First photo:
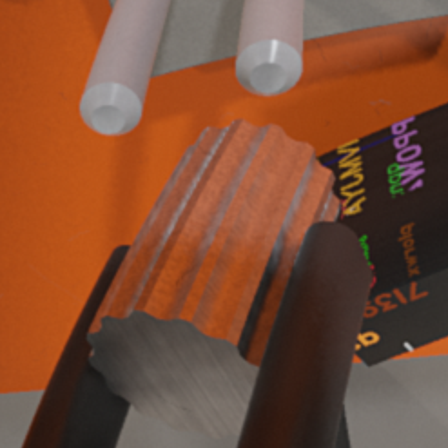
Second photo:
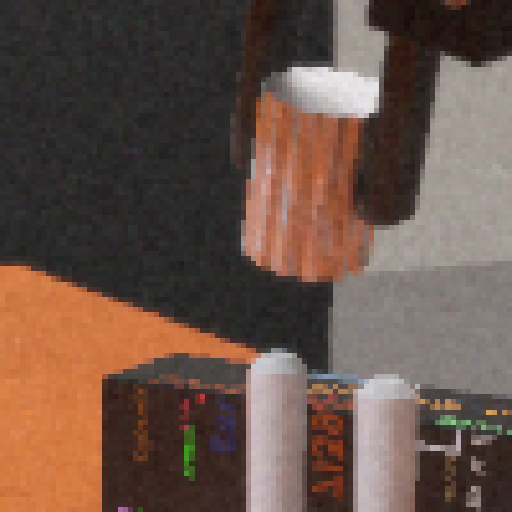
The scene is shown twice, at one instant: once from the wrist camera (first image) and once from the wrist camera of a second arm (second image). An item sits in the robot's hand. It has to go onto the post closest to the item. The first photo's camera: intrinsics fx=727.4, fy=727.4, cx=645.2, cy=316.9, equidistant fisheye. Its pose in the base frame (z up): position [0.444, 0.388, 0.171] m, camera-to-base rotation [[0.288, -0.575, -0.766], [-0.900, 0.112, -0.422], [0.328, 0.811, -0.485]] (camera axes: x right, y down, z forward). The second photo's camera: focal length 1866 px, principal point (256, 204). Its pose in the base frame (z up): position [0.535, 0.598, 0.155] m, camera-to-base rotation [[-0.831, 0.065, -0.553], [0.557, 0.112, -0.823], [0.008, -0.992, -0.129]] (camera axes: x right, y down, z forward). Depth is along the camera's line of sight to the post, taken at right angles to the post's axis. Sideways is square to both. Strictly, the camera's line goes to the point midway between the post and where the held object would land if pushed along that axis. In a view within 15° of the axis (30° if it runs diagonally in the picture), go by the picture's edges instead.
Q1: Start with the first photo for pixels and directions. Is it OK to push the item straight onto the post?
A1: Not yet. Tilt the item's back end 18° to the right and 2° further from the camera, pivoting on its leading end. Shift the item 1 mm to the right and 4 mm nearer to the camera. Then guide it straight on.
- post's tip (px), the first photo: (268, 77)
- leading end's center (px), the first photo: (259, 190)
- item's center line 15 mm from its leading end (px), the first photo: (210, 302)
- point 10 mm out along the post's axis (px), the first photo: (265, 136)
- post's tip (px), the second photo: (278, 355)
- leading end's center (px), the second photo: (305, 251)
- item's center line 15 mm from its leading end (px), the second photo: (319, 150)
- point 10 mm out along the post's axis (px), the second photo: (279, 282)
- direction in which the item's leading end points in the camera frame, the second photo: [-0.12, 0.90, 0.41]
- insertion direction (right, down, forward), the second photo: [-0.01, 0.99, 0.13]
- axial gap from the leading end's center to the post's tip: 14 mm
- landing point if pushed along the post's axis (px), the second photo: (304, 353)
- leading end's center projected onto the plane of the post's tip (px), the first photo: (262, 104)
